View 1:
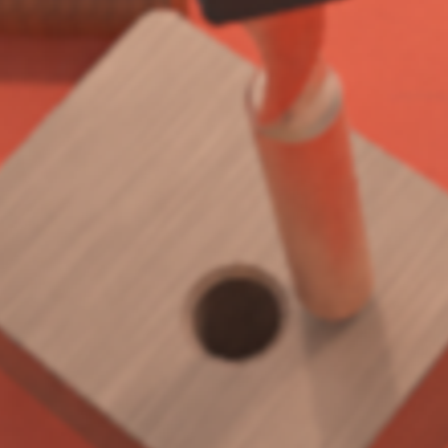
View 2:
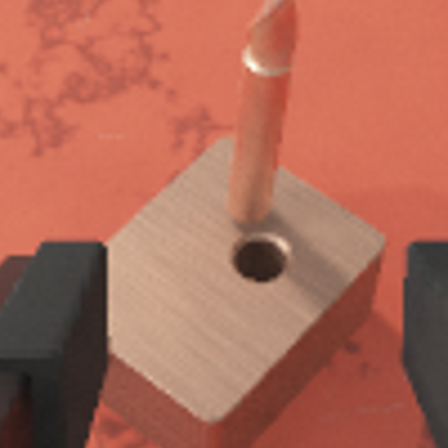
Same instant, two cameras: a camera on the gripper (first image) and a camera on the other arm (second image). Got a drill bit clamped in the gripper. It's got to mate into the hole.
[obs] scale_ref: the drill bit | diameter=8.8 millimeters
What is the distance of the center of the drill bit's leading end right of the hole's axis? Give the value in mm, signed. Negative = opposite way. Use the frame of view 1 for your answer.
+11
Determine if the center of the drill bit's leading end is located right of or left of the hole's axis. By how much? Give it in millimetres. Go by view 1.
Right, 11 mm
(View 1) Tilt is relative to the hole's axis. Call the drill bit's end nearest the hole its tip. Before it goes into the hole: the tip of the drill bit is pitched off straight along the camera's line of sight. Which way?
Away from the lens
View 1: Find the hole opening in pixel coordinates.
(235, 314)
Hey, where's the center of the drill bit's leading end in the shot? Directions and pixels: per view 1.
(334, 283)
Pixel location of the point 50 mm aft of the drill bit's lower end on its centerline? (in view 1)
(284, 57)
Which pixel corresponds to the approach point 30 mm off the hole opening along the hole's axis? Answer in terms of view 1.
(186, 186)
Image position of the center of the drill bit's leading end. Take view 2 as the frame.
(248, 208)
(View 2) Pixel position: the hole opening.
(261, 257)
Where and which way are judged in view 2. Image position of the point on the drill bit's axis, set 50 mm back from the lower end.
(272, 28)
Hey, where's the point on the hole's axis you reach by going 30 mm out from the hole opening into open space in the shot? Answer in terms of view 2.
(270, 161)
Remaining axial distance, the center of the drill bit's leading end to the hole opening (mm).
1 mm
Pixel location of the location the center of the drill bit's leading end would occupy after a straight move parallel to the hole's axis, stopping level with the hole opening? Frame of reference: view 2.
(247, 211)
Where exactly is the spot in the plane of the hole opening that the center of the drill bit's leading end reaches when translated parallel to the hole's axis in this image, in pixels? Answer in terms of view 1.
(335, 287)
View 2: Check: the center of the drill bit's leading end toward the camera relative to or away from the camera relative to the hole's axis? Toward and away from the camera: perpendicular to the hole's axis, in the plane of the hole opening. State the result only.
Away
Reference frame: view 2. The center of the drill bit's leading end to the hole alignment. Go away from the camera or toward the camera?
Toward
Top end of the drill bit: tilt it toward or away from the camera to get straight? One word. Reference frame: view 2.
toward
